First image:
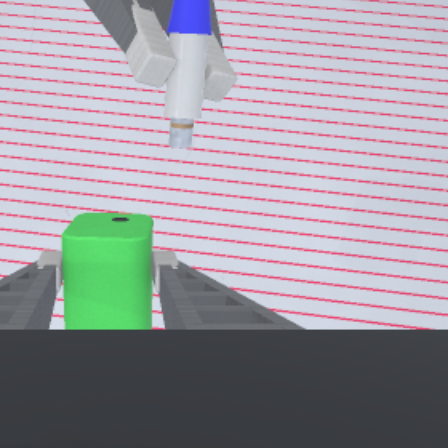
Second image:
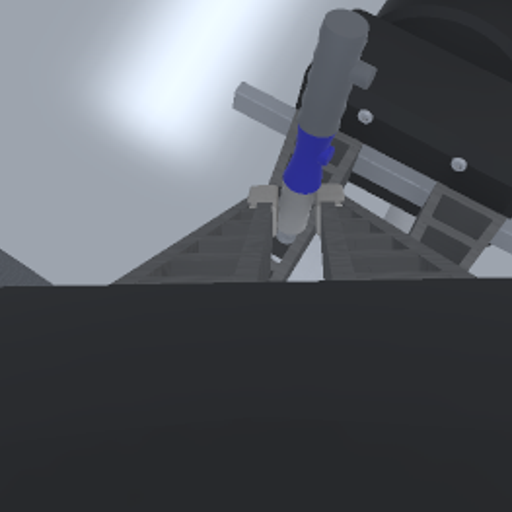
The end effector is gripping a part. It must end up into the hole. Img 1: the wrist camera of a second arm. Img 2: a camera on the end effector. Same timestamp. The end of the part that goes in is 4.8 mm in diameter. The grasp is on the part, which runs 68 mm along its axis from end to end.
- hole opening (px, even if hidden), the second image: (224,451)
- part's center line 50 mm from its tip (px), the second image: (326,93)

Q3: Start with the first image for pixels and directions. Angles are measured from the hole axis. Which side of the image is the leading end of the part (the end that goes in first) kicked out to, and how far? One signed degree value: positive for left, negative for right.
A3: 3.2°

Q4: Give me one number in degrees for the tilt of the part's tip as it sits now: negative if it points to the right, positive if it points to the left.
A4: +3.2°
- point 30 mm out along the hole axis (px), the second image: (243,405)
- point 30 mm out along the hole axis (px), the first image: (119,116)

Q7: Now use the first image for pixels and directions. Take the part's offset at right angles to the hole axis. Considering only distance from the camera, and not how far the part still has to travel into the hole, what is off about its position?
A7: It is too close to the camera

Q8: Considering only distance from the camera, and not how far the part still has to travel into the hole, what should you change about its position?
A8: Move it farther from the camera
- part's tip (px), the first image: (179,146)
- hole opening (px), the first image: (120,219)
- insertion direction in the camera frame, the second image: [-0.22, 0.61, 0.76]
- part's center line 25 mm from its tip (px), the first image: (189,21)
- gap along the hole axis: 28 mm

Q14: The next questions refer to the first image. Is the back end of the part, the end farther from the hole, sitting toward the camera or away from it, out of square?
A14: Toward the camera

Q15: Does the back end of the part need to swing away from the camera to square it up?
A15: Yes
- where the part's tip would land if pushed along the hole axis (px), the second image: (266,289)
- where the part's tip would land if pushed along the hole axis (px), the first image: (177,268)

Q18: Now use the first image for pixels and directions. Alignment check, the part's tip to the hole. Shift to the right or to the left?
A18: left
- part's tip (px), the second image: (285,236)
